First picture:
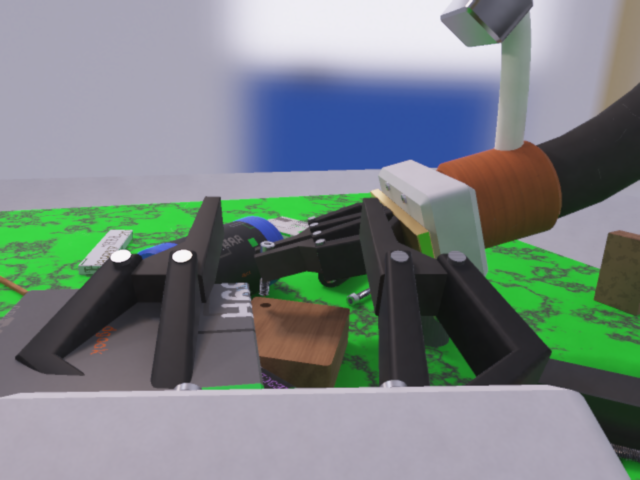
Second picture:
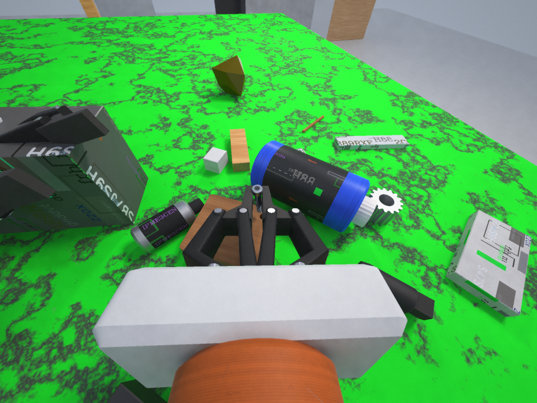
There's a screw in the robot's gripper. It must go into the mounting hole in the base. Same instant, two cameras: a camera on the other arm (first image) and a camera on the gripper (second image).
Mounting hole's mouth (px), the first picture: [265, 305]
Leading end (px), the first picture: [264, 293]
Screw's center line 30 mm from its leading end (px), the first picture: [267, 244]
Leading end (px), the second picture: [259, 210]
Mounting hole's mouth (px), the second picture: [263, 216]
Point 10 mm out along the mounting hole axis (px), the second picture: [263, 210]
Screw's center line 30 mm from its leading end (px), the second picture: [257, 188]
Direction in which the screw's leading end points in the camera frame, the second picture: [0.03, 0.55, 0.83]
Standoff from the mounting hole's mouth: 8.3 mm
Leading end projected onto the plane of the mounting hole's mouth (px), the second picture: [259, 215]
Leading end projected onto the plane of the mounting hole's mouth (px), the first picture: [264, 307]
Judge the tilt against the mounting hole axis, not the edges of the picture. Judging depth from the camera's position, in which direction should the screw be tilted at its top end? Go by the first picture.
Away from the camera's position
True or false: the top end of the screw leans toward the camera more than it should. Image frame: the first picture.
True
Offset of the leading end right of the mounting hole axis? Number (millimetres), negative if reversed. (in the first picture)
-0.9
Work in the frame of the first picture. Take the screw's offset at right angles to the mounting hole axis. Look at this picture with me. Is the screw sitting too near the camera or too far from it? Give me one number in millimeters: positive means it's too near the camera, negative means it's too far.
+3.1 mm
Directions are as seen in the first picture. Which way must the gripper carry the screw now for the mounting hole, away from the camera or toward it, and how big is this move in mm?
Away from the camera, 3.1 mm.
